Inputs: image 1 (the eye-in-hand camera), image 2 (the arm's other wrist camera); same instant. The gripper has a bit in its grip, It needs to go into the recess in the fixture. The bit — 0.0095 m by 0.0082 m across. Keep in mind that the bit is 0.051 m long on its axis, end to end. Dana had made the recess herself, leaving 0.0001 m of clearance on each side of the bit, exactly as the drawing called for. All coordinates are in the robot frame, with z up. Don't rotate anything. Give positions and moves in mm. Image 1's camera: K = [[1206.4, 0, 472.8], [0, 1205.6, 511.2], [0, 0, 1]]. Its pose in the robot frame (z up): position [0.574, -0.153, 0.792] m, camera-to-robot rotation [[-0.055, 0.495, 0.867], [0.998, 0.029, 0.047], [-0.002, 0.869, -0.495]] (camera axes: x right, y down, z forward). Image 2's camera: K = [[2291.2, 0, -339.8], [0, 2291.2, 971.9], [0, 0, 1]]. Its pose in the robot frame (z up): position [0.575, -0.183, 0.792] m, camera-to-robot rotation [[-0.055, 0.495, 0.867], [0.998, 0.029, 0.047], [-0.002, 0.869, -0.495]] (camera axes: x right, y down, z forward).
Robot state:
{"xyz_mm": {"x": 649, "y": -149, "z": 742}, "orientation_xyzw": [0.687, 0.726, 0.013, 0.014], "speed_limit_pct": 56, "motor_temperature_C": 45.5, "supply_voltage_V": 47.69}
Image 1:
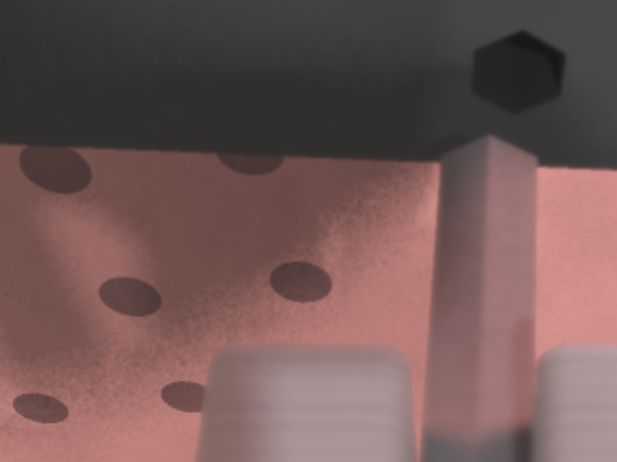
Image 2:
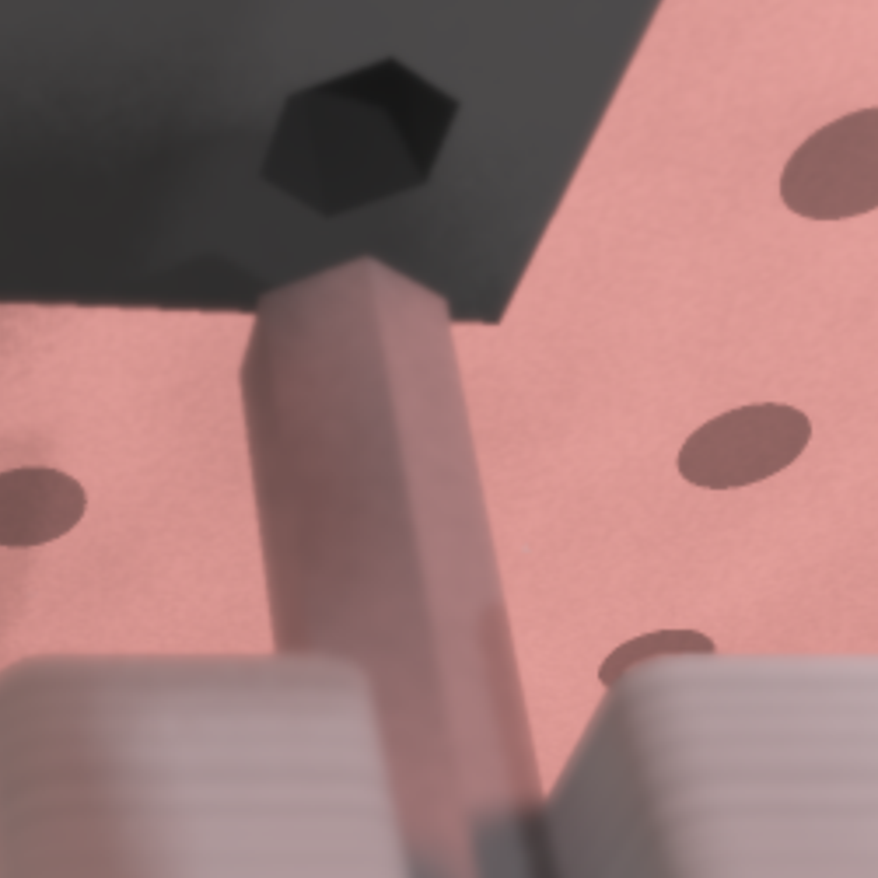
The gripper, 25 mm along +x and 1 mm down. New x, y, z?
{"x": 674, "y": -149, "z": 741}

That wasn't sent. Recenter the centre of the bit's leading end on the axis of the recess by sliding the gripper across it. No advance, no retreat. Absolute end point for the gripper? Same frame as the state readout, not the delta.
{"x": 649, "y": -146, "z": 742}
